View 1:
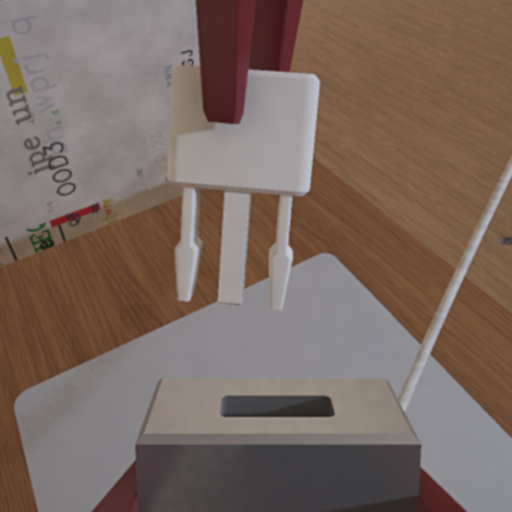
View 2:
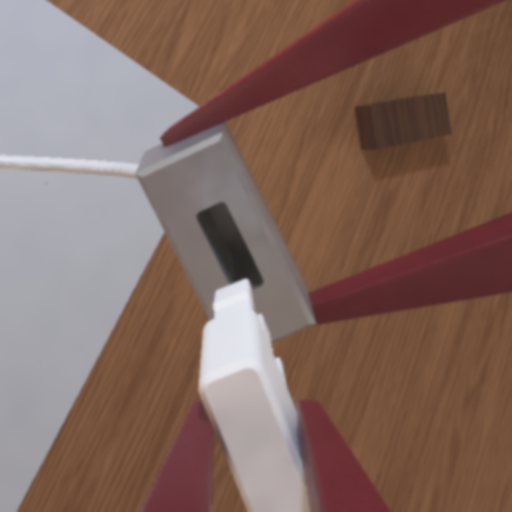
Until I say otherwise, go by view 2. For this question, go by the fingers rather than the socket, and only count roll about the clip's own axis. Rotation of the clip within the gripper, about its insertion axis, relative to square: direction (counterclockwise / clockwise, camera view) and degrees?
counterclockwise, 22°
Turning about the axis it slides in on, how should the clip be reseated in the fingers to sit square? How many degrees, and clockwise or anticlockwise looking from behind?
22 degrees clockwise
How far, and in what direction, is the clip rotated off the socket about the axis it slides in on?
4 degrees clockwise
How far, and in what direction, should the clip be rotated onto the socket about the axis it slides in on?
4 degrees counterclockwise
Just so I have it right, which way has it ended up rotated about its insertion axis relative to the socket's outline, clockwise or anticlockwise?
Clockwise
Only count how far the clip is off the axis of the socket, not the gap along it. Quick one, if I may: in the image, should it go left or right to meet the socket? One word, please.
left
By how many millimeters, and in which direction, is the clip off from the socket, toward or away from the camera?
8.6 mm away from the camera
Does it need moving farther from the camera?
No.
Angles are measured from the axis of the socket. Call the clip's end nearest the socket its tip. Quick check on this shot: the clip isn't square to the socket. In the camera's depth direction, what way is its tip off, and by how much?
Away from the camera, 5°
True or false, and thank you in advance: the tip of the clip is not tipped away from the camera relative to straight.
False
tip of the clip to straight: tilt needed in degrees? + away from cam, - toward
-5°
